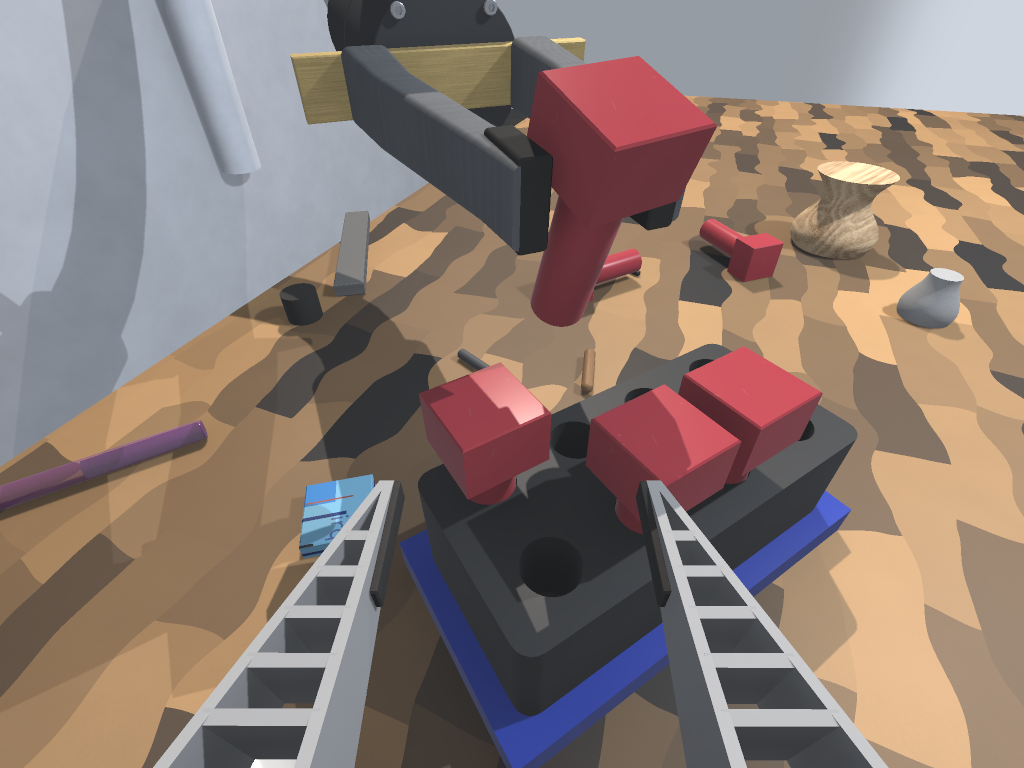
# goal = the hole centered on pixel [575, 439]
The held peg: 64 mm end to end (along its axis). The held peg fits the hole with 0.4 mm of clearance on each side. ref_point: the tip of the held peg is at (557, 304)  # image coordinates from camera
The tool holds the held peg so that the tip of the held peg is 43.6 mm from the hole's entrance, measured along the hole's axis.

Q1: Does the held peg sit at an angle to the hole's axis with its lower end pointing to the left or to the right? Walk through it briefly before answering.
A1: Lower end at (557, 304)
50 mm back along its center line: (607, 158)
If it were straight, that would be at (566, 124)
The difference has a component of 43.3 px to the right
At about 4.37 px/mm, that's 43.3 / 4.37 = 9.9 mm
Its back end leans asin(9.9 / 50) = 11° that way, so its lower end points to the left
Answer: left
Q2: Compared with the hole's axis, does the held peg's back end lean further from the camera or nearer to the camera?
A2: nearer
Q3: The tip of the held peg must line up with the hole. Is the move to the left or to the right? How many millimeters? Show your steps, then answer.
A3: Lower end at (557, 304), hole at (575, 439)
Gap along the axis ≈ 43.6 mm
Pushed straight in, it lands at (552, 410)
Its miss has a component of 25.0 px to the left
Scale that way ≈ 2.89 px/mm
Offset = 25.0 / 2.89 = 8.7 mm
Answer: right, 8.7 mm
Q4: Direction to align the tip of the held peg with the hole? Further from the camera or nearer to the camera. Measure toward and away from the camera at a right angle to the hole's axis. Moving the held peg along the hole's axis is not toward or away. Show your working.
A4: Lower end at (557, 304), hole at (575, 439)
Gap along the axis ≈ 43.6 mm
Pushed straight in, it lands at (552, 410)
Its miss has a component of 27.4 px further from the camera
Scale that way ≈ 2.02 px/mm
Offset = 27.4 / 2.02 = 13.6 mm
Answer: nearer
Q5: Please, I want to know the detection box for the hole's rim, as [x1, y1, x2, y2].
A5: [549, 421, 601, 458]
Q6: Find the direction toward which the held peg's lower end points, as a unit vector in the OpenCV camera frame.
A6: [-0.16, 0.52, 0.84]
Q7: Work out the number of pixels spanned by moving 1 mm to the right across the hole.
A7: 3.0
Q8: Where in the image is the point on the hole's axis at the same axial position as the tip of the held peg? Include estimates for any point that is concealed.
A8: (585, 331)
